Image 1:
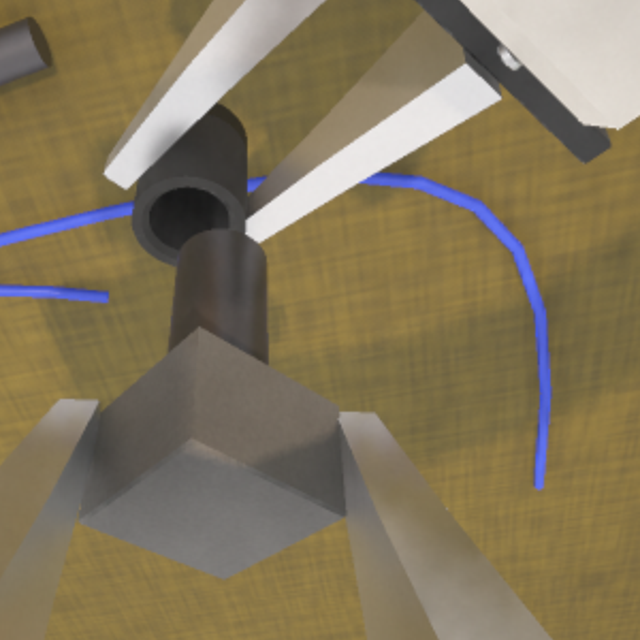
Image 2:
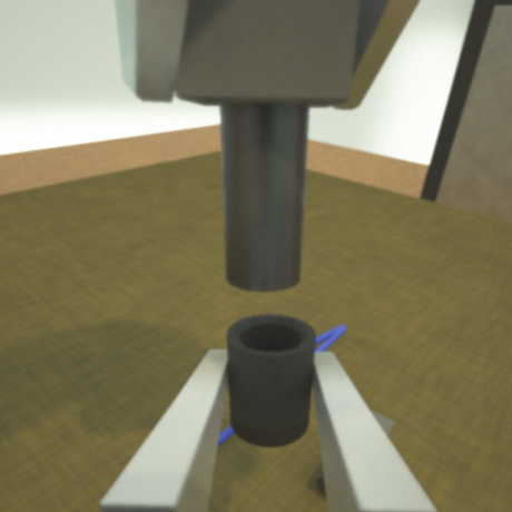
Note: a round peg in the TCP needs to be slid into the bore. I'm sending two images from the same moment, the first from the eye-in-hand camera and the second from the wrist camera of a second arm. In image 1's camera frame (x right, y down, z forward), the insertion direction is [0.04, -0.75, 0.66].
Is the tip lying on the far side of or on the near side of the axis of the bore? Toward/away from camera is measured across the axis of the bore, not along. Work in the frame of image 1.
near side
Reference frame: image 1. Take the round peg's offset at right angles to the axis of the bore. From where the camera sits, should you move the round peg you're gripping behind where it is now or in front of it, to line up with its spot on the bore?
Behind
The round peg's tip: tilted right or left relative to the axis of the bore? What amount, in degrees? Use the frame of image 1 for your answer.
0 degrees
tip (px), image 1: [222, 264]
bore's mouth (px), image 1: [188, 225]
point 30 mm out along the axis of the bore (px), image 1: [179, 324]
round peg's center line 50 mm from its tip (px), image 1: [211, 488]
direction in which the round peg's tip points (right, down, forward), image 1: [0.04, -0.75, 0.66]
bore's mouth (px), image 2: [271, 333]
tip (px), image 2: [263, 278]
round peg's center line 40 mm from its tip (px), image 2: [264, 74]
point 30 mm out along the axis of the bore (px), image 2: [273, 224]
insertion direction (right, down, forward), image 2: [-0.01, 0.88, 0.47]
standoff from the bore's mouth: 19.8 mm
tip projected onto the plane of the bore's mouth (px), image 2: [262, 350]
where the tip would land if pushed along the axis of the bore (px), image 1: [225, 201]
